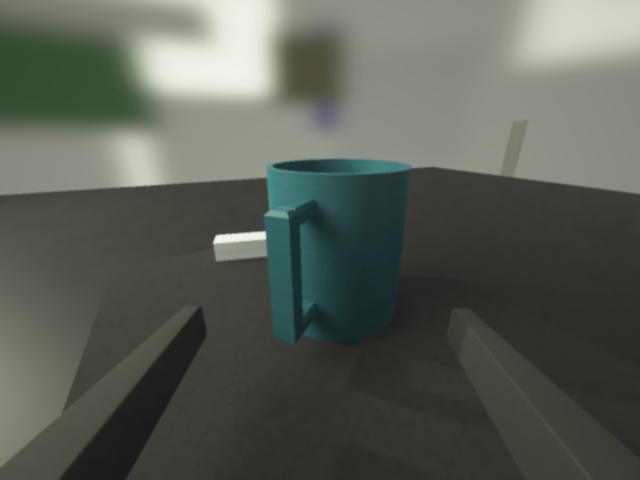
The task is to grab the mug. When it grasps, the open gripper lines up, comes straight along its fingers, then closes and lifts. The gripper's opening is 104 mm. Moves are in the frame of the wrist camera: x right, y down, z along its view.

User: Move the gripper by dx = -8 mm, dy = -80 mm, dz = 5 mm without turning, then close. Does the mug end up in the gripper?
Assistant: No.

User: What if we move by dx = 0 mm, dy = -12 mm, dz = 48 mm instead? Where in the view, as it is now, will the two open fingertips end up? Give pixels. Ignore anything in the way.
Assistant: [238, 276] and [410, 278]

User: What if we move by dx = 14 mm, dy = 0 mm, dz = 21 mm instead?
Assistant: [250, 307] and [457, 309]

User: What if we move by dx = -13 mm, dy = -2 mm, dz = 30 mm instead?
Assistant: [204, 299] and [396, 301]

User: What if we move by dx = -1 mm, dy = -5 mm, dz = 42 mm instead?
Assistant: [233, 290] and [411, 292]
